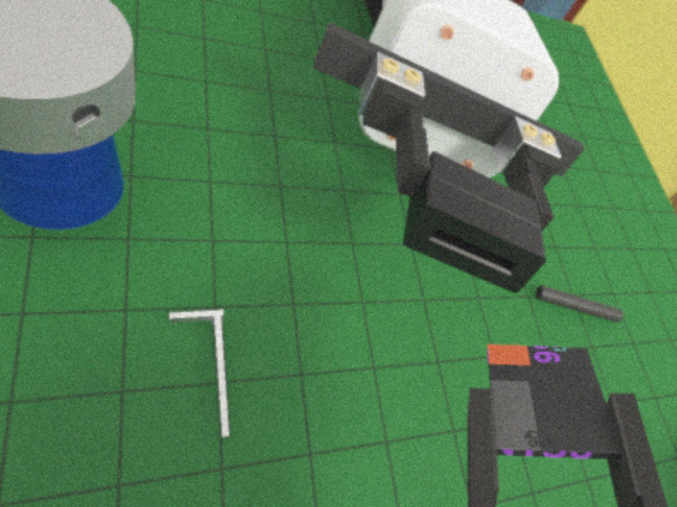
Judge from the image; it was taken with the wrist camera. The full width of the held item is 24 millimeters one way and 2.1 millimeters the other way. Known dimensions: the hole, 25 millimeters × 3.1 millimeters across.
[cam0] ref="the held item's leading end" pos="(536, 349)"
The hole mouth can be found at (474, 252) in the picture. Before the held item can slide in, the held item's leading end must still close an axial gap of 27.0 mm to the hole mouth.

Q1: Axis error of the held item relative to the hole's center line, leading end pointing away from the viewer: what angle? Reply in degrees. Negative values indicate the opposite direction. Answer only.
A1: 12

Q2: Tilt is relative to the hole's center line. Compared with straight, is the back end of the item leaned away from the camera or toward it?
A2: Toward the camera

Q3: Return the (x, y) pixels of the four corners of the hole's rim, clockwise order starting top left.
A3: (437, 230), (516, 266), (510, 273), (431, 238)

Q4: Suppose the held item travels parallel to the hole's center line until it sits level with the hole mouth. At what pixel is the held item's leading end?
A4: (527, 274)

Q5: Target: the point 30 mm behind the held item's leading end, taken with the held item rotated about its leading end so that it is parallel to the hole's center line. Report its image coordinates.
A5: (550, 466)

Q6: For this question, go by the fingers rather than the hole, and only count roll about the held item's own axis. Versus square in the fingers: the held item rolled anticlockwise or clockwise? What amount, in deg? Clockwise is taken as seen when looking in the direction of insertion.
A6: 0°

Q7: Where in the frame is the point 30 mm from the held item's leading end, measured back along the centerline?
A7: (557, 446)

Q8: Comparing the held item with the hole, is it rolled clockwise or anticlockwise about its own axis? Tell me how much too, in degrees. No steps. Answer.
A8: anticlockwise, 27°

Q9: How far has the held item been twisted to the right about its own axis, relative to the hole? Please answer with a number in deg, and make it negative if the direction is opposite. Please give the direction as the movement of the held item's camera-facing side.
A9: -27

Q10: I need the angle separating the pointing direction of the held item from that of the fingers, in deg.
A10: 12°

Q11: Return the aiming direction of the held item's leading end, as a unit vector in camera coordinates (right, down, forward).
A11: [0.03, -0.48, 0.88]

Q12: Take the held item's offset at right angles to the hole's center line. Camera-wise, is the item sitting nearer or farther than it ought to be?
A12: farther

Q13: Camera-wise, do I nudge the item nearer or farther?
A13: nearer

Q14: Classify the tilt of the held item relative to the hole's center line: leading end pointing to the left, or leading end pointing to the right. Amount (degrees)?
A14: left, 2°

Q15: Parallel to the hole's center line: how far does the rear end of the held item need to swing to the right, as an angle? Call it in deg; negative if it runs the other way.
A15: -2

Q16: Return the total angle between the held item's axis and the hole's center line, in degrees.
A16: 13°
